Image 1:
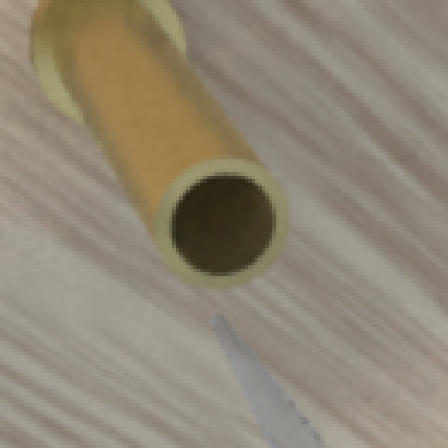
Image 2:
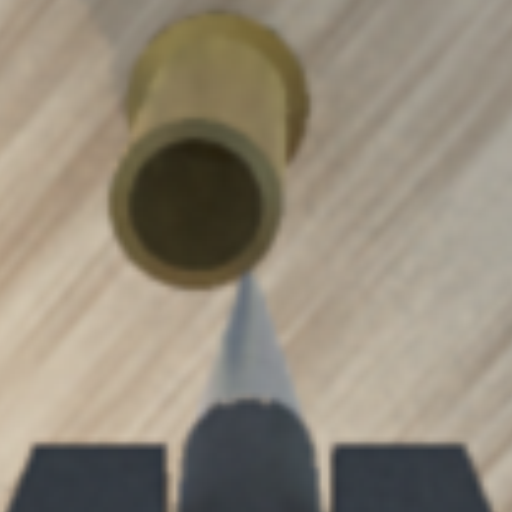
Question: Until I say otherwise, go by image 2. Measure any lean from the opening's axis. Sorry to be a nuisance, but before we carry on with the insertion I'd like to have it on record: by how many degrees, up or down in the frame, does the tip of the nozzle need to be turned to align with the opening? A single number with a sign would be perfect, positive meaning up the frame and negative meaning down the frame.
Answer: +2°
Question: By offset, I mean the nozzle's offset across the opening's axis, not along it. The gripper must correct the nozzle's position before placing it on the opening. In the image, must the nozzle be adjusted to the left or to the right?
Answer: To the left
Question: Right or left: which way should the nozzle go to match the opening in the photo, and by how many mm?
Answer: Left, 4 mm
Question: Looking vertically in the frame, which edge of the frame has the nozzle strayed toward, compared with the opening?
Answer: The bottom edge
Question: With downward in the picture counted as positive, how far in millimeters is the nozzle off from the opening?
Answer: +3 mm
